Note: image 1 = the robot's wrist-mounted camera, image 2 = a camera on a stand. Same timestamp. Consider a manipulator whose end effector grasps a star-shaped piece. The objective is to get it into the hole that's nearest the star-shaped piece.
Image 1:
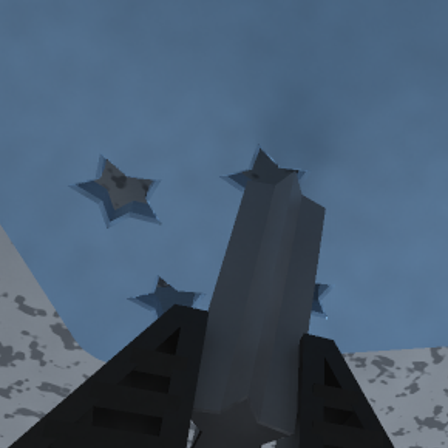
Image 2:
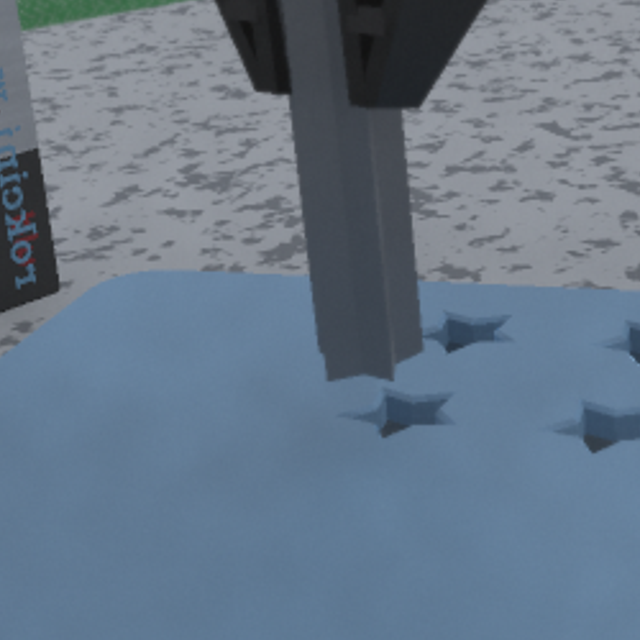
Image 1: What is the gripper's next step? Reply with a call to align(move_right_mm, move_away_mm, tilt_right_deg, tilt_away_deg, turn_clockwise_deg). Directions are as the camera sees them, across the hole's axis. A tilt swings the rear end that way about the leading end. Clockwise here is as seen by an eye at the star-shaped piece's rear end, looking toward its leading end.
align(-2.8, 2.2, 2, 4, -27)
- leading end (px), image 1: (283, 204)
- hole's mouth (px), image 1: (269, 186)
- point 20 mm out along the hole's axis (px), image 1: (256, 263)
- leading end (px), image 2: (368, 361)
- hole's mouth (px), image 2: (401, 411)
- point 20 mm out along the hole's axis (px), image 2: (389, 256)
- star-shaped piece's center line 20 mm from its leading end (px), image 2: (352, 208)
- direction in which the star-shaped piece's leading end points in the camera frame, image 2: [0.08, 0.88, 0.46]
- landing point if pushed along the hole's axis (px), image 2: (372, 413)
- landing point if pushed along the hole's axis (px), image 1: (287, 179)
